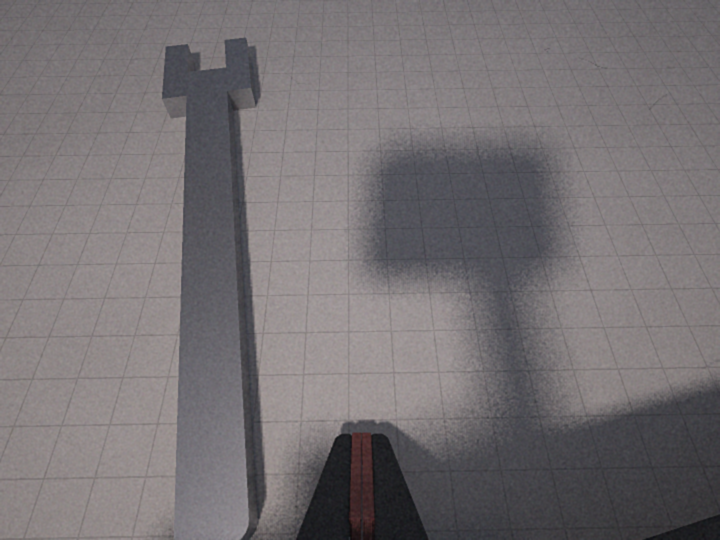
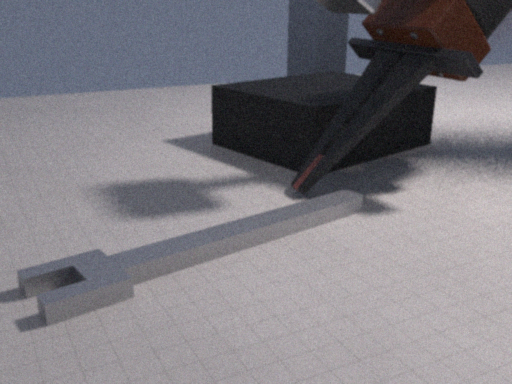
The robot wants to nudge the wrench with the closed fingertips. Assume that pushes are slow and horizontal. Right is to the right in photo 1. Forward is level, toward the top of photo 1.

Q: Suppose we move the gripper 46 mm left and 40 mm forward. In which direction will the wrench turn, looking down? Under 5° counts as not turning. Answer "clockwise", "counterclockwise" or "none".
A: clockwise

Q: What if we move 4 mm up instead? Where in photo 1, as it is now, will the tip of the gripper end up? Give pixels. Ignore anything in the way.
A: (361, 438)

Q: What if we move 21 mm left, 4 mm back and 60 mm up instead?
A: (210, 392)

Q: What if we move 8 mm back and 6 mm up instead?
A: (361, 472)

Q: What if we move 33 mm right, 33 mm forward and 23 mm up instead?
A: (491, 288)

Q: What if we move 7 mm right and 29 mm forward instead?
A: (386, 335)
